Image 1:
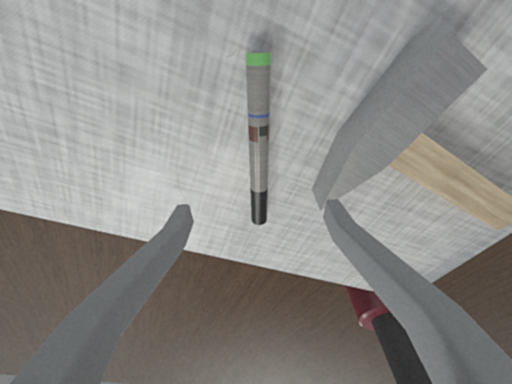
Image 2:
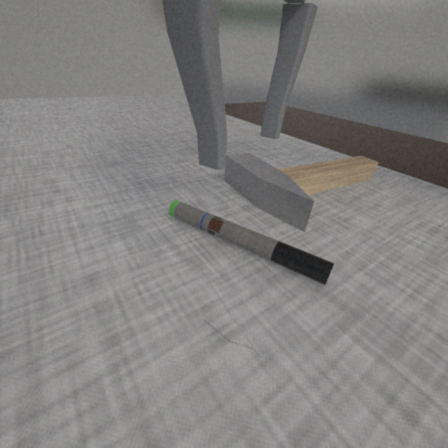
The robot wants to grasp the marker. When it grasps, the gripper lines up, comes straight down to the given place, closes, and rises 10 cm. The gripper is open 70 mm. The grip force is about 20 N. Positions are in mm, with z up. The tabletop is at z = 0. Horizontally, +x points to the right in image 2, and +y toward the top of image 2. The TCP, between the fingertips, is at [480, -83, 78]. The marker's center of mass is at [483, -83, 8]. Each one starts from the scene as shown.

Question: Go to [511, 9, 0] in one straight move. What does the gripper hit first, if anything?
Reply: The hammer

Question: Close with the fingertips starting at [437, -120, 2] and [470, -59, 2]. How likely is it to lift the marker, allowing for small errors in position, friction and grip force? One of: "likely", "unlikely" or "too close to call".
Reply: likely

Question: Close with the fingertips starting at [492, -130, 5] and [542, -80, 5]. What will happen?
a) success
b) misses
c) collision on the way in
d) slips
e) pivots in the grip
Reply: a
